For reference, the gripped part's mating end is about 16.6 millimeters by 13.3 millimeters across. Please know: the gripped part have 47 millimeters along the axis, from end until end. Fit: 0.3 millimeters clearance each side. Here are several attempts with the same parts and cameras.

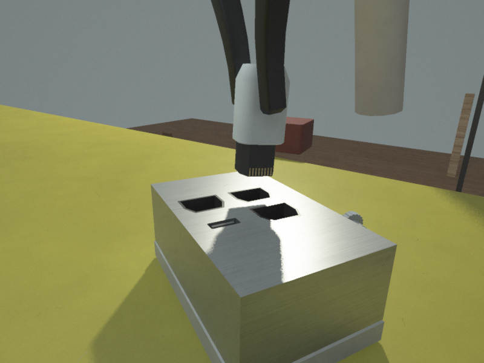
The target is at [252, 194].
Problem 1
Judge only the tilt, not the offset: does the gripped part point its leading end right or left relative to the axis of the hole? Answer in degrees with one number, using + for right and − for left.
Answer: -3
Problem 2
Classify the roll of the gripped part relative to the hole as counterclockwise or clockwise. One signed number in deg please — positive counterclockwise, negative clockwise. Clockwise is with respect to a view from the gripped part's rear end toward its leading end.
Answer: -12
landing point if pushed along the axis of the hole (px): [254, 196]

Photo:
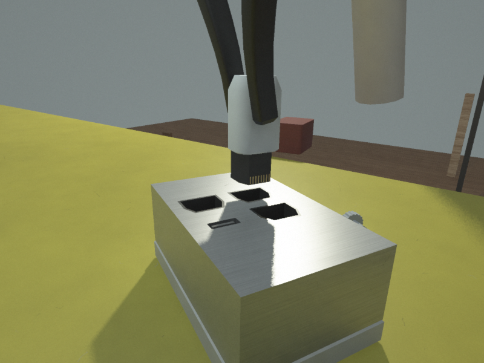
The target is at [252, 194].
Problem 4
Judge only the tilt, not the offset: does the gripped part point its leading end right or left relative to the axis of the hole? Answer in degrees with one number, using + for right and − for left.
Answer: 0
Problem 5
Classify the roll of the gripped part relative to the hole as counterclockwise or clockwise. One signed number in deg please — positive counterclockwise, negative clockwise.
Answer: 0
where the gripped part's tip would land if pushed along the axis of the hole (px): [252, 194]

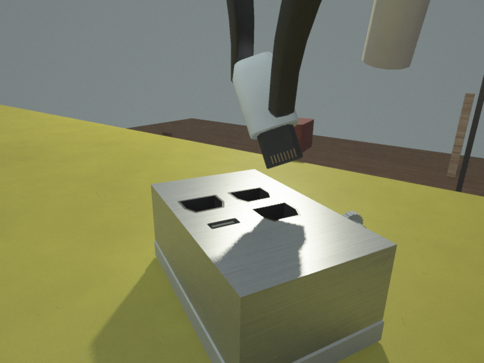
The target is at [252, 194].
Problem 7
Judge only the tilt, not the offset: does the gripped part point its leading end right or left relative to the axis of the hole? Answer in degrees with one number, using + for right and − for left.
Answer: +20
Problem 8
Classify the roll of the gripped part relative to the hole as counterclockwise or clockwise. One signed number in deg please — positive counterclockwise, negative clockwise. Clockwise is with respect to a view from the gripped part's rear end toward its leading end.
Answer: -32
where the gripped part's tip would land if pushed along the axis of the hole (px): [282, 202]

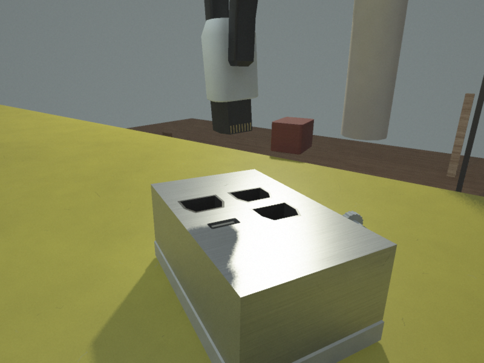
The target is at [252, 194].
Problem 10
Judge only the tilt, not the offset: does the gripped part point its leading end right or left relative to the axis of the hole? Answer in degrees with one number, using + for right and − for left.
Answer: +4
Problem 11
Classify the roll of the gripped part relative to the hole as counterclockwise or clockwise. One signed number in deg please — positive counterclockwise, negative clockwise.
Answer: -1
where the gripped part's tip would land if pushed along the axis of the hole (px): [234, 189]

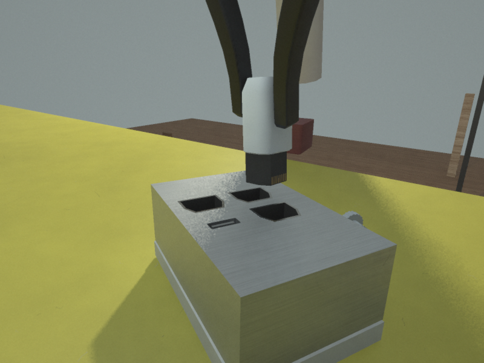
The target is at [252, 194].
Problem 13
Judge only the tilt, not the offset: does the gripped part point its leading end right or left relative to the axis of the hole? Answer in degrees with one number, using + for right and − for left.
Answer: +3
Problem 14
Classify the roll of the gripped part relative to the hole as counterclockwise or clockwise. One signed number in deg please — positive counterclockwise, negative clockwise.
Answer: +17
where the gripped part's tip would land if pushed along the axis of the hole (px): [267, 194]

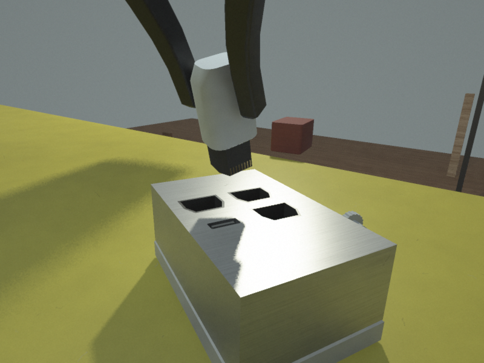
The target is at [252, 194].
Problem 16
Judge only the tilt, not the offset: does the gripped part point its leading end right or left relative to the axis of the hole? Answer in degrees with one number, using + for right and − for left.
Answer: +6
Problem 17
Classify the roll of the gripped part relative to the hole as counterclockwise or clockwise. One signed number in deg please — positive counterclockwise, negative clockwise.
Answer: +3
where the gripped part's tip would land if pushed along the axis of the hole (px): [233, 198]
